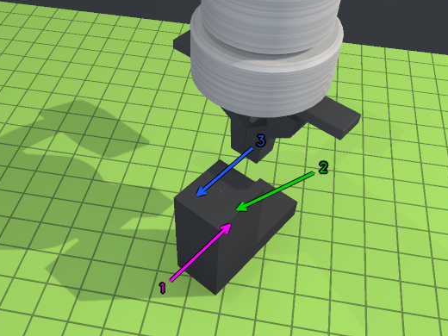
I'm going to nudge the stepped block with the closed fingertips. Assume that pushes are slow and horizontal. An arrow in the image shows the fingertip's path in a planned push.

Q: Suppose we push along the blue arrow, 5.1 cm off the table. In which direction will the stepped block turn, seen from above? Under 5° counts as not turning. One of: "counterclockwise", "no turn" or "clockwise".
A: counterclockwise
